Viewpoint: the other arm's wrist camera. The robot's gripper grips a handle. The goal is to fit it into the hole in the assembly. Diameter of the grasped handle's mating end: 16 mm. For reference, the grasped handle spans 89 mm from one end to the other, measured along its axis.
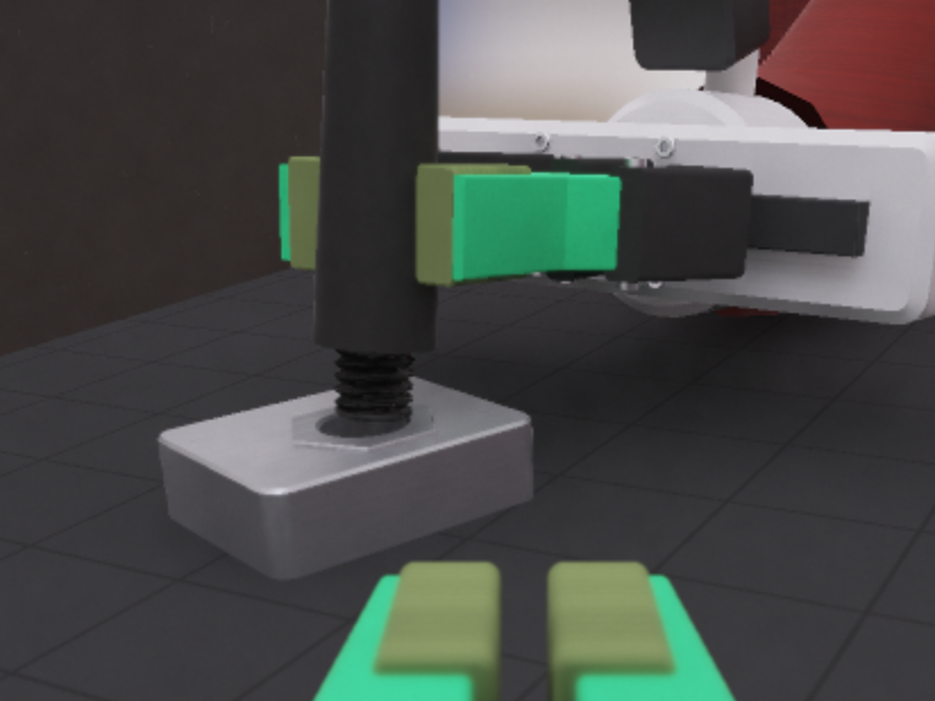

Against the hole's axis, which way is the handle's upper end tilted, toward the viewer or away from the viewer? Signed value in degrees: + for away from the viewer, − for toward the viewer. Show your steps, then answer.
If it were straight, the handle would be seen about 73° from end-on
It's seen about 78° from end-on
Its upper end leans 78 - 73 = 5° away from the viewer, so its leading end points toward the viewer
Answer: 5

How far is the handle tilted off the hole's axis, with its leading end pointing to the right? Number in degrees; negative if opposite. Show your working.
Leading end at (373, 414)
50 mm back along its center line: (379, 149)
If it were straight, that would be at (350, 150)
The difference has a component of 29.8 px to the right
At about 5.46 px/mm, that's 29.8 / 5.46 = 5.5 mm
Its upper end leans asin(5.5 / 50) = 6° that way, so its leading end points to the left
Answer: -6

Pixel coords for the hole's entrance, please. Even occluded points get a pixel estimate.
(362, 422)

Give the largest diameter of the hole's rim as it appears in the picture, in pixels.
88

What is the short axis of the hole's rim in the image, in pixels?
26

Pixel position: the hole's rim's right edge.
(406, 419)

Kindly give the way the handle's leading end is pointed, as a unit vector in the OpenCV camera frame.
[-0.06, 0.94, 0.33]

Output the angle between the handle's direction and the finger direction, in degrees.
88

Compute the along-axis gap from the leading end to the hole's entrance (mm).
1.1

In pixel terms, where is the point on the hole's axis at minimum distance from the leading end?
(362, 417)

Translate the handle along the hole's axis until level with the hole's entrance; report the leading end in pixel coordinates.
(373, 420)
